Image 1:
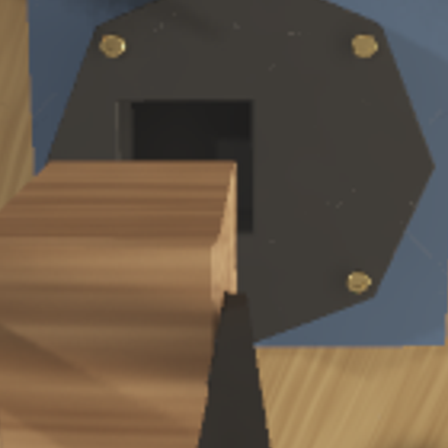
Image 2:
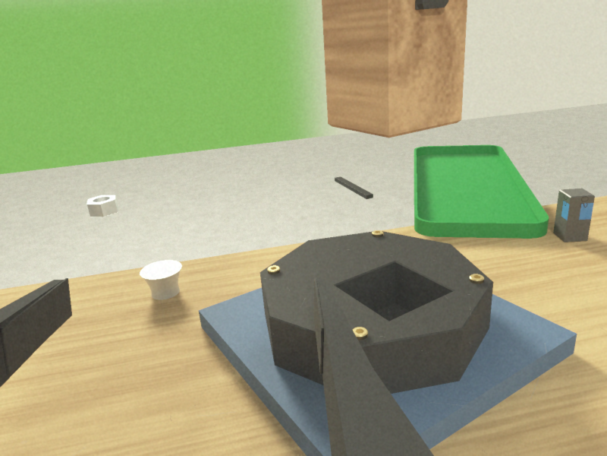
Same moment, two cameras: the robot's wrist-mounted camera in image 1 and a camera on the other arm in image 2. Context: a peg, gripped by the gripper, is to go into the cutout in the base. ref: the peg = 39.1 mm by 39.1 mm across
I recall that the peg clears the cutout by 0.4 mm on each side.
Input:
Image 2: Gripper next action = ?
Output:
It's lined up and straight, so slide it straight in.
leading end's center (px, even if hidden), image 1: [145, 248]
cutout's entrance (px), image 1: [185, 168]
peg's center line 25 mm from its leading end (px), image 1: [128, 289]
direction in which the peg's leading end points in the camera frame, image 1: [-0.04, -0.25, 0.97]
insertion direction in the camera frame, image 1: [-0.04, -0.25, 0.97]
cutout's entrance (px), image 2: [392, 287]
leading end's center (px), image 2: [392, 124]
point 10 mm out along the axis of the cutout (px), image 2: [392, 269]
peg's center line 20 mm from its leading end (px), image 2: [392, 75]
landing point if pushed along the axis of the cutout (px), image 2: [393, 287]
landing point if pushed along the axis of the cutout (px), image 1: [184, 168]
